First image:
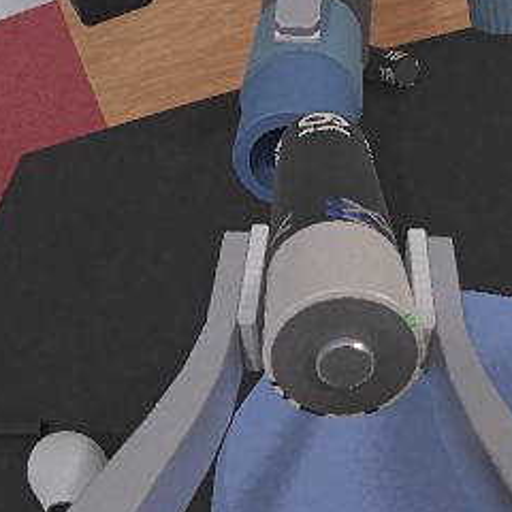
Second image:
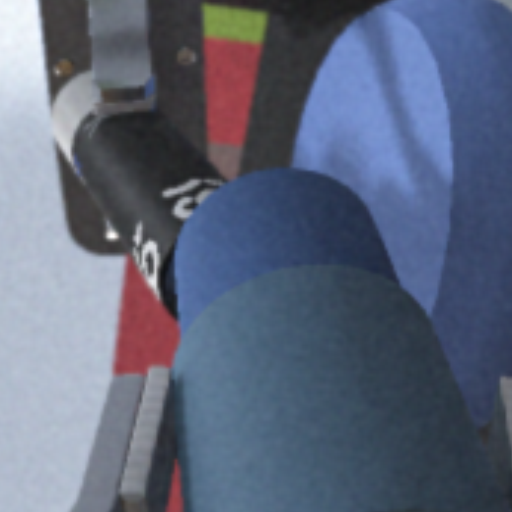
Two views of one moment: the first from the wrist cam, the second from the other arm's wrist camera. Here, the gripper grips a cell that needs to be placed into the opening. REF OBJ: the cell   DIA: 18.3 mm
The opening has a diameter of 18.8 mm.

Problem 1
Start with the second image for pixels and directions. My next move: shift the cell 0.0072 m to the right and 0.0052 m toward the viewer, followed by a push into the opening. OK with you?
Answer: Not yet. Swing the cell's back end 17° to the right, pivoting on its tip. Then make that move, and guide it straight in.
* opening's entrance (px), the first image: (294, 163)
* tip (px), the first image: (322, 155)
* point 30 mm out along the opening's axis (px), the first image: (282, 268)
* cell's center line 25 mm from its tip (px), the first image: (328, 209)
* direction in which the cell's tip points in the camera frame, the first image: [-0.09, -0.37, 0.93]
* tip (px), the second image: (224, 274)
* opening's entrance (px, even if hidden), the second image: (277, 256)
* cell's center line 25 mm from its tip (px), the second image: (164, 199)
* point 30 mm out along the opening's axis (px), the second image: (251, 145)
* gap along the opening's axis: 0.0057 m
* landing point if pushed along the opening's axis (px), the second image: (228, 299)
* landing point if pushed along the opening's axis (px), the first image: (323, 138)
